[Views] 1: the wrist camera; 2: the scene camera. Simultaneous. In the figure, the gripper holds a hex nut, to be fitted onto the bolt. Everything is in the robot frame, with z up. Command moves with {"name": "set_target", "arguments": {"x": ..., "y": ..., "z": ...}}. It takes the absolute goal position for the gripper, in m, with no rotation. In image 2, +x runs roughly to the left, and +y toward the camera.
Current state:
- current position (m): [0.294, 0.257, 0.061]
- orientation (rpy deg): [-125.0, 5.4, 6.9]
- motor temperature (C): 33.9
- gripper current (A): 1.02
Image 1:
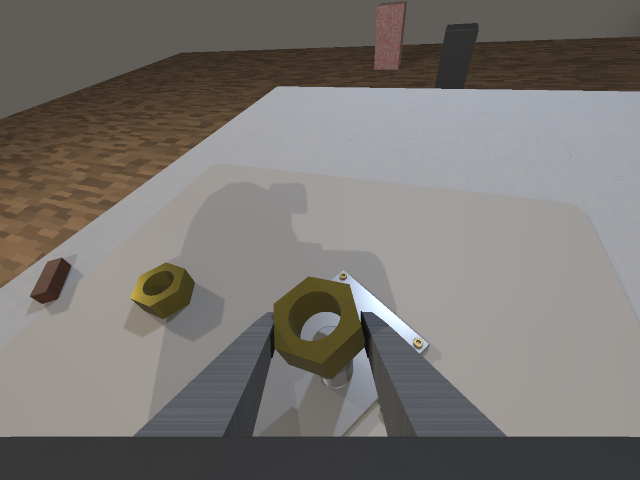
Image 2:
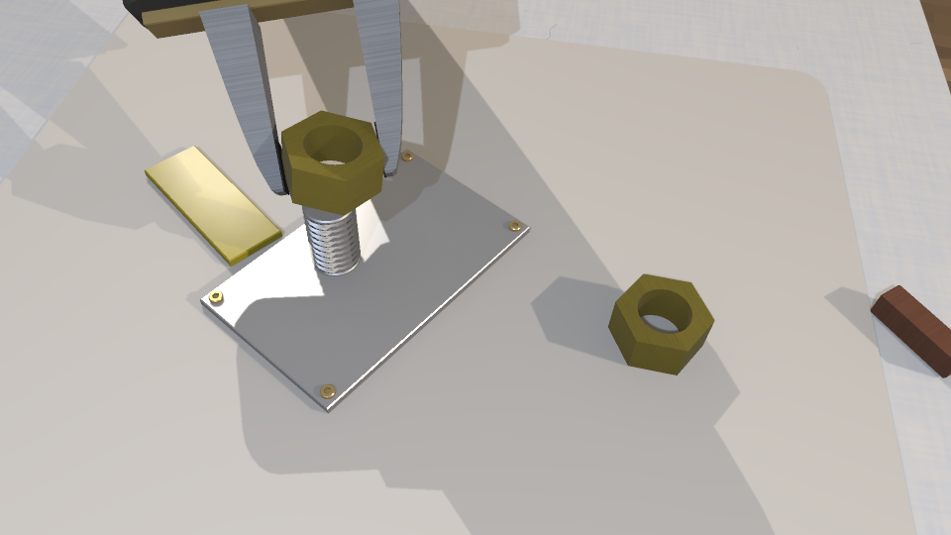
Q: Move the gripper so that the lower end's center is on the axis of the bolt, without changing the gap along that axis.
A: {"name": "set_target", "arguments": {"x": 0.297, "y": 0.257, "z": 0.061}}

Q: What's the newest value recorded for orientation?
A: [-125.0, 5.4, 6.9]

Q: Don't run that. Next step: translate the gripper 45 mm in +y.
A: {"name": "set_target", "arguments": {"x": 0.294, "y": 0.302, "z": 0.061}}
